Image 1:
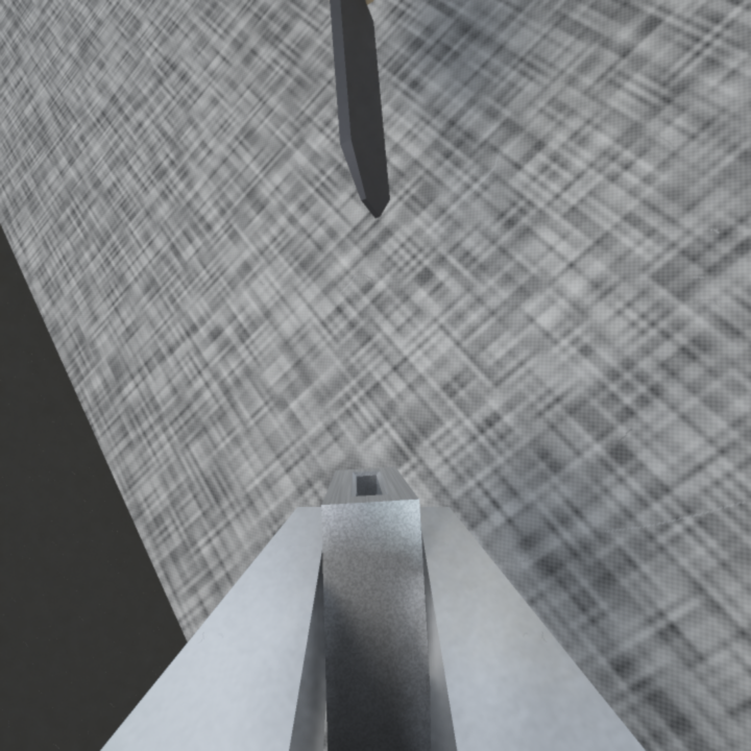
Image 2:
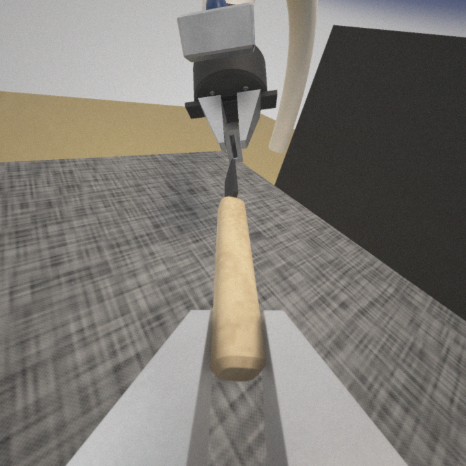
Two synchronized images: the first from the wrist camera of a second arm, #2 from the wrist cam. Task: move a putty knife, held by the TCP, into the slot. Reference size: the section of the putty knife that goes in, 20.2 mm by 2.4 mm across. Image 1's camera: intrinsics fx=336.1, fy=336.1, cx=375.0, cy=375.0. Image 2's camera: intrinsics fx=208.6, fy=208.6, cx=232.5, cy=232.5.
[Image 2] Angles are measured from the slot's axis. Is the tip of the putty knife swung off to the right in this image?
No.
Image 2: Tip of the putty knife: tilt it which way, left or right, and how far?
2° to the right
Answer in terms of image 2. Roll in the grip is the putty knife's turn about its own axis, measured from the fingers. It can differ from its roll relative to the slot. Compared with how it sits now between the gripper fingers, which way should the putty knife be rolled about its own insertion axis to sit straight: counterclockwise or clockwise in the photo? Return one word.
counterclockwise
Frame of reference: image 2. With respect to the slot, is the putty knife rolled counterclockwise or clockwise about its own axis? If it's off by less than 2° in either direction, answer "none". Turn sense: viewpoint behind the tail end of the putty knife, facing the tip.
clockwise
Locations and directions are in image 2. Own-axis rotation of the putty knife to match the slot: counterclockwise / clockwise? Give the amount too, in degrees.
counterclockwise, 27°
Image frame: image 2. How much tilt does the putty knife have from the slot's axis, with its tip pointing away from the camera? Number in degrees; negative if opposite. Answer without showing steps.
-1
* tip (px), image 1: [370, 209]
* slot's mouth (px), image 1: [367, 481]
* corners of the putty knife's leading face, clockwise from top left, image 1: [360, 200], [366, 198], [380, 217], [375, 218]
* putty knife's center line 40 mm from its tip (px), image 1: [357, 49]
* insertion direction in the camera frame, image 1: [0.04, 0.99, -0.12]
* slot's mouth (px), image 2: [233, 147]
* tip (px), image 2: [229, 167]
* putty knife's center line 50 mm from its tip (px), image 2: [230, 198]
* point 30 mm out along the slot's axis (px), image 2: [233, 157]
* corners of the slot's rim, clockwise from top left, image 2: [229, 136], [234, 135], [237, 157], [233, 158]
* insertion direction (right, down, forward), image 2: [0.01, -0.63, 0.78]
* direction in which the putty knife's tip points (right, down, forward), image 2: [-0.03, -0.64, 0.77]
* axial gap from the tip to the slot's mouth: 57.0 mm
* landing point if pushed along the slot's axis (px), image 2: [230, 146]
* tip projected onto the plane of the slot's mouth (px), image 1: [383, 482]
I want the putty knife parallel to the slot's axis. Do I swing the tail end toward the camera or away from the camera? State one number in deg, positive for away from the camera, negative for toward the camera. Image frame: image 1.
-1
